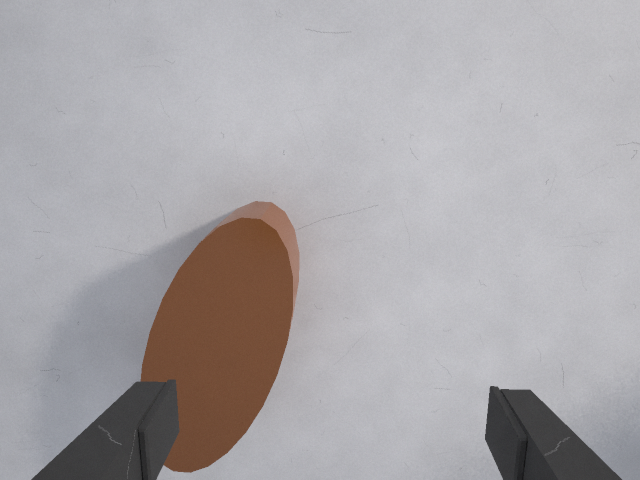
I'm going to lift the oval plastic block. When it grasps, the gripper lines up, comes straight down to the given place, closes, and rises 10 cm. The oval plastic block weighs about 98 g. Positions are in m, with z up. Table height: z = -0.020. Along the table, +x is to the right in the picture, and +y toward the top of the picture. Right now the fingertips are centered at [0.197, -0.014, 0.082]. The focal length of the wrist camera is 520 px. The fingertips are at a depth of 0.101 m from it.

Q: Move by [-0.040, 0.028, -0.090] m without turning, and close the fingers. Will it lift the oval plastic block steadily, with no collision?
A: No.
